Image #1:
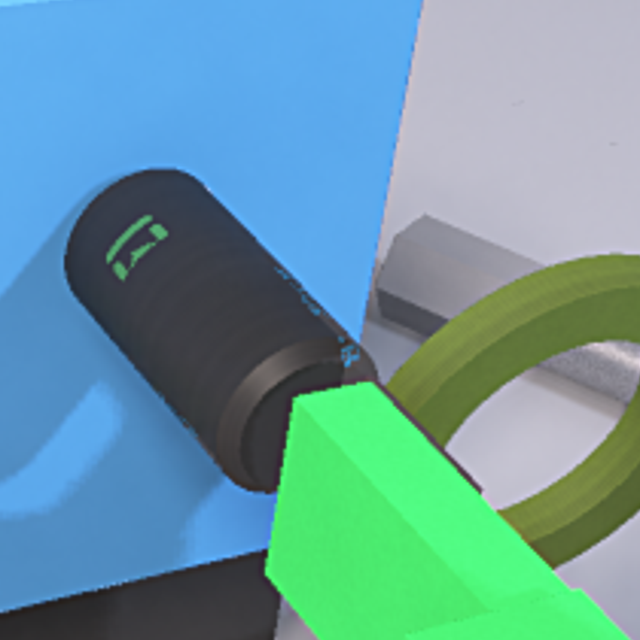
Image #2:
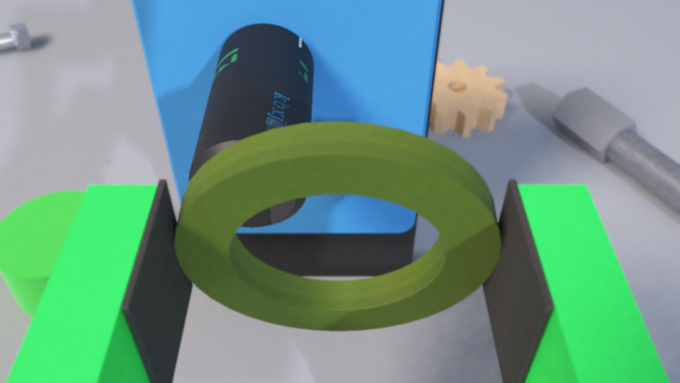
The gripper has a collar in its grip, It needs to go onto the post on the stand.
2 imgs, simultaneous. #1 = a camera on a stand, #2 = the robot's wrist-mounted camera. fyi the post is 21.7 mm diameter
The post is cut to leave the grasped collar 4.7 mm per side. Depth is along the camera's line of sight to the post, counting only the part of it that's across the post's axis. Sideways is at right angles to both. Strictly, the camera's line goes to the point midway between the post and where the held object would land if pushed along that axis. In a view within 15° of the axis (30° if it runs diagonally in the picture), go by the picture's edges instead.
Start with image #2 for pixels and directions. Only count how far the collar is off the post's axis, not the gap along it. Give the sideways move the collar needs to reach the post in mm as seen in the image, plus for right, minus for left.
-15.1 mm

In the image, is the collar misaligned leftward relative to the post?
No

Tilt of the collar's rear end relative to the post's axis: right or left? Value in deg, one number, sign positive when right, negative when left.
0.7

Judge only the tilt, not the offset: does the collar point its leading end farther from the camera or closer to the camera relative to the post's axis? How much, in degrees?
8.4 deg closer

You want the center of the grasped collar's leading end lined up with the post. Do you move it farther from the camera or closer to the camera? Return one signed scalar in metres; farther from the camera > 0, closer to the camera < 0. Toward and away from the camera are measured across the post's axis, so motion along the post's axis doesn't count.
0.0112

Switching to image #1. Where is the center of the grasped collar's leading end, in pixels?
(523,415)

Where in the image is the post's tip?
(307,426)

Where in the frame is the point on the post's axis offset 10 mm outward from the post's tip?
(351,475)

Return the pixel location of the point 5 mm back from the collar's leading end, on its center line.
(546,445)

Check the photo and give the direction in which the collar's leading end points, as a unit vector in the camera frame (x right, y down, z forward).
[-0.44, -0.68, 0.58]

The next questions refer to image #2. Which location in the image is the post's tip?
(247,193)

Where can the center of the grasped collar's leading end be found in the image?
(337,228)

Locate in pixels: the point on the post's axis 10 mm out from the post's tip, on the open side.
(241,234)

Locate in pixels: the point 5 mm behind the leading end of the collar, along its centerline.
(337,256)

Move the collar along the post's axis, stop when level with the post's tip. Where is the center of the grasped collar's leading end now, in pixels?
(337,153)

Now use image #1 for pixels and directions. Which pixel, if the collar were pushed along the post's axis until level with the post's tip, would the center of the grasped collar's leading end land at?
(439,333)

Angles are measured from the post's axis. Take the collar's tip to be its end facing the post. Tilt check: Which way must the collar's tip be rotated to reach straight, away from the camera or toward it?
The tip must be rotated 6.0° away from the camera.

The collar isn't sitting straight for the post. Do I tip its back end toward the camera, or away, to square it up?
Toward
